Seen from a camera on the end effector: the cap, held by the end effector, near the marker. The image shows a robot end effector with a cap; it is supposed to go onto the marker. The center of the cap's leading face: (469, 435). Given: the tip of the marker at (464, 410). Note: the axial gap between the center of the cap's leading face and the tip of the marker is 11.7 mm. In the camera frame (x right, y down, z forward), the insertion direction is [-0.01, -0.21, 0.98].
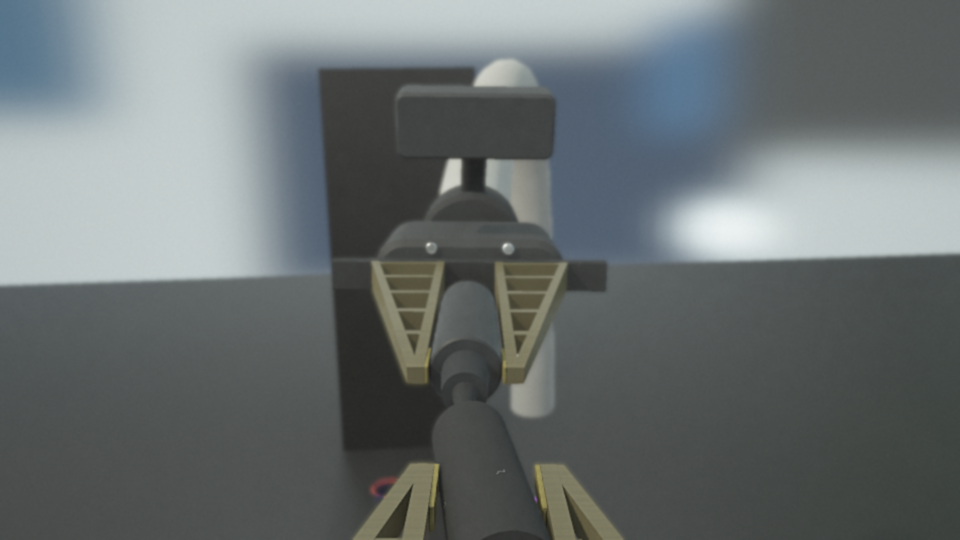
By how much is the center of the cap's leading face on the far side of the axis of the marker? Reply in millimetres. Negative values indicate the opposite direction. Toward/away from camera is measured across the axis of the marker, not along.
0.4

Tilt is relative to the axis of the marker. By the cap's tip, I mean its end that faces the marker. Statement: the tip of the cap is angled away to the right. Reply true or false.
false

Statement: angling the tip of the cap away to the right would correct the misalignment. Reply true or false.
true

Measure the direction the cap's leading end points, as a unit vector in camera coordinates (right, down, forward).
[-0.14, -0.21, 0.97]

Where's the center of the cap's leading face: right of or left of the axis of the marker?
right

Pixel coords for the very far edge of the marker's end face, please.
(463, 418)

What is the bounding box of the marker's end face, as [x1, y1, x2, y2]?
[455, 403, 472, 418]

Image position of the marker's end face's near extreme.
(464, 403)

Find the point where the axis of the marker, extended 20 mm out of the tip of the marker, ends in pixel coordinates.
(462, 451)

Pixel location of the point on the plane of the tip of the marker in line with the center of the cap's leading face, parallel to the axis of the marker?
(470, 412)
